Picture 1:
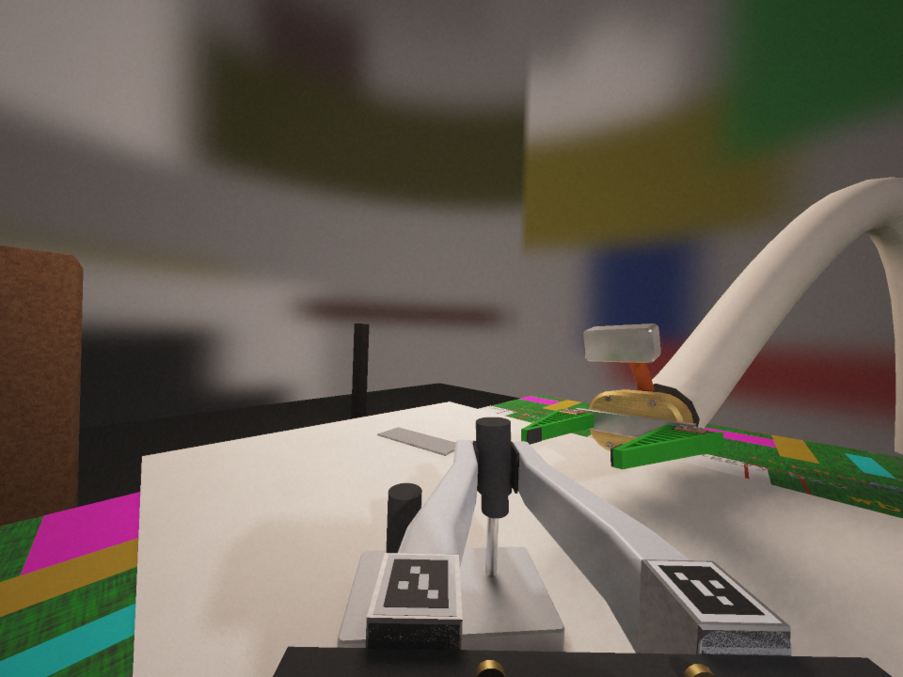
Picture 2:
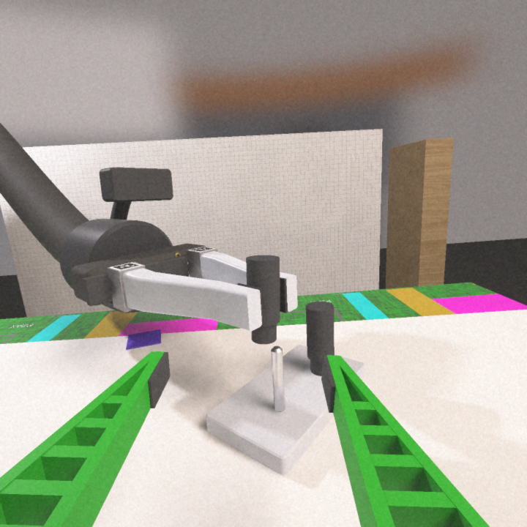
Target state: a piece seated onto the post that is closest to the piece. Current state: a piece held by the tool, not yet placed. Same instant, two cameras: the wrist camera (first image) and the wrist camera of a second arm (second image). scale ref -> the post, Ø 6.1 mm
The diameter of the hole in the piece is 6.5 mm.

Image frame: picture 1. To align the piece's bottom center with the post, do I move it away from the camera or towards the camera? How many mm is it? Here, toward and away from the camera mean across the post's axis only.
9.3 mm away
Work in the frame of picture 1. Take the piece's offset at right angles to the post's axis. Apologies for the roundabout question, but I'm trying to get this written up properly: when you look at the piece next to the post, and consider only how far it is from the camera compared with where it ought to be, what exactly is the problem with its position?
It's too close to the camera
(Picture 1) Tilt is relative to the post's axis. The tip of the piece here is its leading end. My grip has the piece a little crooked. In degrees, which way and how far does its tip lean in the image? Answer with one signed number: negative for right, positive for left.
-3°
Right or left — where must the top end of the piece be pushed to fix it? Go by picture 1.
It must be pushed to the right.
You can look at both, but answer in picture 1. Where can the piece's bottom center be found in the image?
(495, 510)
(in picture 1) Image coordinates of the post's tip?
(493, 503)
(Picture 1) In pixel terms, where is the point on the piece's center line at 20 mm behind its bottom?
(494, 470)
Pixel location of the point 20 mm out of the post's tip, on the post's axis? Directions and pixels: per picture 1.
(495, 465)
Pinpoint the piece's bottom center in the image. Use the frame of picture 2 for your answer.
(264, 339)
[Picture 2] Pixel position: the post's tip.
(276, 347)
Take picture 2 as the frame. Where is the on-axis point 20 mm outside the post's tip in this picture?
(274, 311)
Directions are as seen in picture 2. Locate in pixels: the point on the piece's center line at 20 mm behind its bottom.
(263, 303)
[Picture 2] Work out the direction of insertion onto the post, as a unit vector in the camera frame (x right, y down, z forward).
[0.06, 0.97, 0.23]
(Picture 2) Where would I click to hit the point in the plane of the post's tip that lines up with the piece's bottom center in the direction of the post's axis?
(264, 342)
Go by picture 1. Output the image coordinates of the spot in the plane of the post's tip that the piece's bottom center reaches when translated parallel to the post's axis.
(494, 514)
